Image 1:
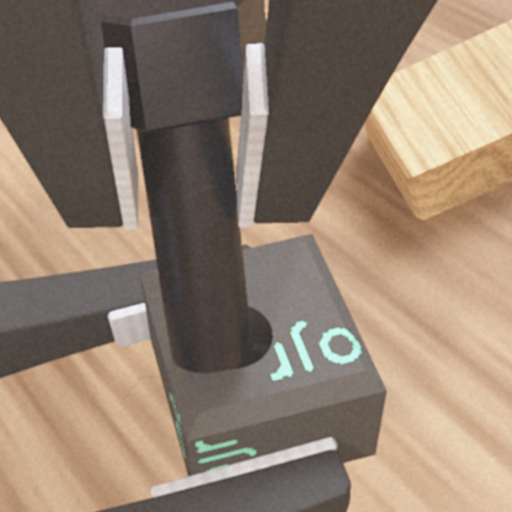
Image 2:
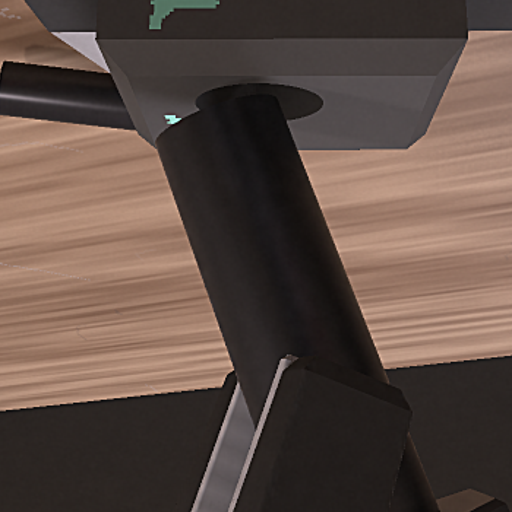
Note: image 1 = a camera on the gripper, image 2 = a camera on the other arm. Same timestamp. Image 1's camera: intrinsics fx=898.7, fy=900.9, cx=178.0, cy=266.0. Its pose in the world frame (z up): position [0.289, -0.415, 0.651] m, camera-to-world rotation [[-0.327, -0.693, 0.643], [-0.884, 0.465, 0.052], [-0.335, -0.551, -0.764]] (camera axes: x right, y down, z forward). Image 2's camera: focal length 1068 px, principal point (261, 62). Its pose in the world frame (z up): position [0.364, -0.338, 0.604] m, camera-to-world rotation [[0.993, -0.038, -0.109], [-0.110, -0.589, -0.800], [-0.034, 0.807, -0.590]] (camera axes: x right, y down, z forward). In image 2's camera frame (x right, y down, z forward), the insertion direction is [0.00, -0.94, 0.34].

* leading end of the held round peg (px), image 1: (211, 349)
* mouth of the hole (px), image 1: (231, 335)
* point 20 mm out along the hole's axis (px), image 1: (226, 227)
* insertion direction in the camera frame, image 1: [0.08, 0.66, 0.75]
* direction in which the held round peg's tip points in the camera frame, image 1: [0.12, 0.88, 0.47]
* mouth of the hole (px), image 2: (259, 103)
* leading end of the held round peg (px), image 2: (217, 122)
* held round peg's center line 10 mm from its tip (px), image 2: (261, 242)
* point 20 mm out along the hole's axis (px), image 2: (258, 355)
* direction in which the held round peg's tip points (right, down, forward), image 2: [-0.35, -0.89, 0.30]
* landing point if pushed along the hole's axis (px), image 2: (217, 90)
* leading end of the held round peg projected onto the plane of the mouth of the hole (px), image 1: (212, 361)
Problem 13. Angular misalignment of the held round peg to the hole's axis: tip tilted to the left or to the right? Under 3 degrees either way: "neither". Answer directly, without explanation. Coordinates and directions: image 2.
left
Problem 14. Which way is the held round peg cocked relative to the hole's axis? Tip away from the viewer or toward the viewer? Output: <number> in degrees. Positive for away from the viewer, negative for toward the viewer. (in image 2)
-1
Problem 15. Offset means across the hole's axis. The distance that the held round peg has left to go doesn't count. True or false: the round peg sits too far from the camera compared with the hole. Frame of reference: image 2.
False
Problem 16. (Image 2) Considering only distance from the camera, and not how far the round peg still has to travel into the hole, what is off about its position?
It is too close to the camera
